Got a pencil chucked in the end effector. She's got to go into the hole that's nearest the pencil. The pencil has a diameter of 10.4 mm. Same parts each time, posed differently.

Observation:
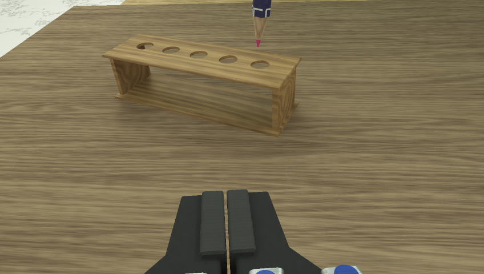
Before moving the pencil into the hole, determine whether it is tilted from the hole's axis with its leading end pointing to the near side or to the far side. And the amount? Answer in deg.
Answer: 0°

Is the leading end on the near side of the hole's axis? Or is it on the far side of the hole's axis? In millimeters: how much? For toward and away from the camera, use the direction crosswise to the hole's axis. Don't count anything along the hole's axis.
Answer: far side, 0.9 mm

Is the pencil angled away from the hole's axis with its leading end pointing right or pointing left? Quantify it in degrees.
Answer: left, 6°

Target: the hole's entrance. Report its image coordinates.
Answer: (260, 64)

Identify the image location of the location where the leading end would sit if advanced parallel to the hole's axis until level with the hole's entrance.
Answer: (258, 64)

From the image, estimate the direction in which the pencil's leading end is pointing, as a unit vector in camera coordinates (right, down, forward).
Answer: [-0.06, 0.79, 0.61]

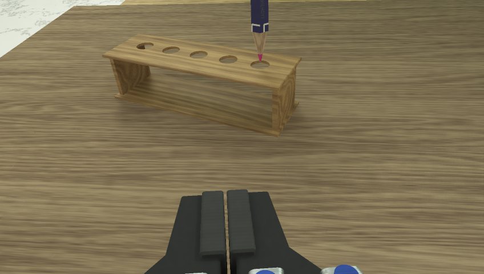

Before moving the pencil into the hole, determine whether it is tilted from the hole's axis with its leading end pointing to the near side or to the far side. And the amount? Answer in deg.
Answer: 0°

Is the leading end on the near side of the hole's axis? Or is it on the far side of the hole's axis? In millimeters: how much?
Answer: near side, 3.3 mm

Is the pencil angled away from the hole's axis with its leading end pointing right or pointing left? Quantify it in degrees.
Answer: 0°

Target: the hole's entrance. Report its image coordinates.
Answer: (260, 64)

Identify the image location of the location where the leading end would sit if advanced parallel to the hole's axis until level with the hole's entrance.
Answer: (260, 67)

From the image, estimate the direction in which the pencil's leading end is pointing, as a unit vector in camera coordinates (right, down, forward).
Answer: [0.05, 0.79, 0.61]

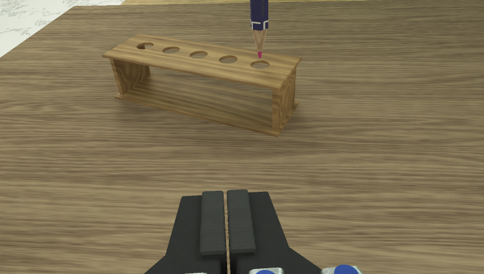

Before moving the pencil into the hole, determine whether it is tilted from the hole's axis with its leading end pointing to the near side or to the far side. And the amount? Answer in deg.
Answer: 0°

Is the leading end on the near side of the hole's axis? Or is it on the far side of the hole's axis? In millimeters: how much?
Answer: 0.0 mm

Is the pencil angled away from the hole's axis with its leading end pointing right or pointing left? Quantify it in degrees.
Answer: 0°

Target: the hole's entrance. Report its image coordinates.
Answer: (260, 64)

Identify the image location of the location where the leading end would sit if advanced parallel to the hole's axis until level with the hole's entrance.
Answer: (260, 64)

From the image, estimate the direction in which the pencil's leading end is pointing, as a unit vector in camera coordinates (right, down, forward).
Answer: [0.05, 0.79, 0.61]

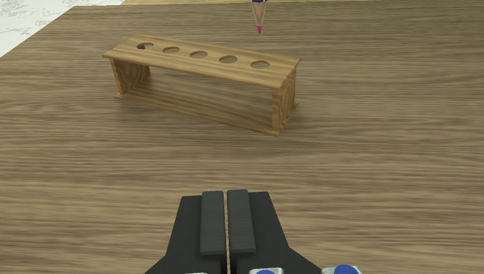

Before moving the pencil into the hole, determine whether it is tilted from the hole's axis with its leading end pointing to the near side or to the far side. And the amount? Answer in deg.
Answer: 0°

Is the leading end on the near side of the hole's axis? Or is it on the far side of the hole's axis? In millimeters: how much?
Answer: 0.0 mm

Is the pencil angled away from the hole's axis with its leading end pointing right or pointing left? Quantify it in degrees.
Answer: 0°

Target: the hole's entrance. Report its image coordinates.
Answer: (260, 64)

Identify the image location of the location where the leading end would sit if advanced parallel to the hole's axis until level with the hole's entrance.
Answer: (260, 64)

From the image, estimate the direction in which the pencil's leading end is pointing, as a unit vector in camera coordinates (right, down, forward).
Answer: [0.05, 0.79, 0.61]

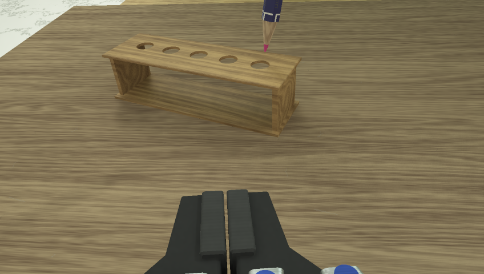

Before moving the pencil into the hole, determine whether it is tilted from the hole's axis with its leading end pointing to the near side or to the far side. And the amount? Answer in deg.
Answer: near side, 6°

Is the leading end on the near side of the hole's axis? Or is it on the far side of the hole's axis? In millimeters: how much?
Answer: far side, 3.9 mm

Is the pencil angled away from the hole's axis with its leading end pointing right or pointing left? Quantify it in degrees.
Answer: left, 9°

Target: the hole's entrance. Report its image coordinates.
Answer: (260, 64)

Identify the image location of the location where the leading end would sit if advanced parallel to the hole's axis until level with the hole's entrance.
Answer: (265, 61)

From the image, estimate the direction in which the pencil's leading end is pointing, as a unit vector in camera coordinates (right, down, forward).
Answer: [-0.12, 0.84, 0.53]
